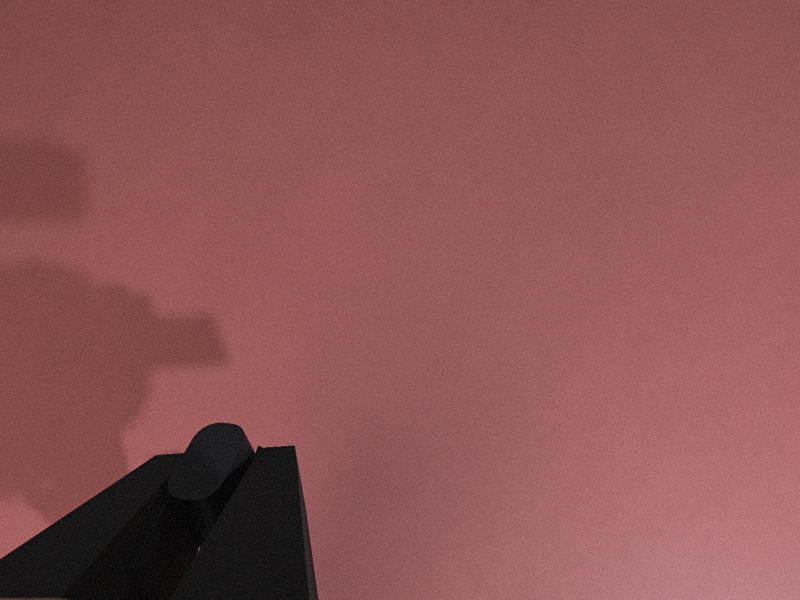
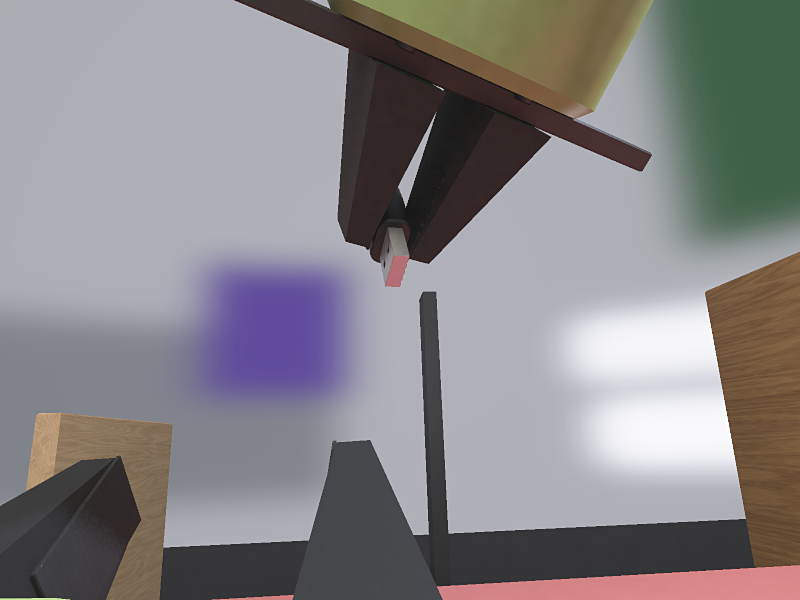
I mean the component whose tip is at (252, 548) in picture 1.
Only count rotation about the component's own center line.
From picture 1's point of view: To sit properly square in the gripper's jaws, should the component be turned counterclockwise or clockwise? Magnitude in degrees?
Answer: 13 degrees counterclockwise

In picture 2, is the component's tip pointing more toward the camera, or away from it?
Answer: Toward
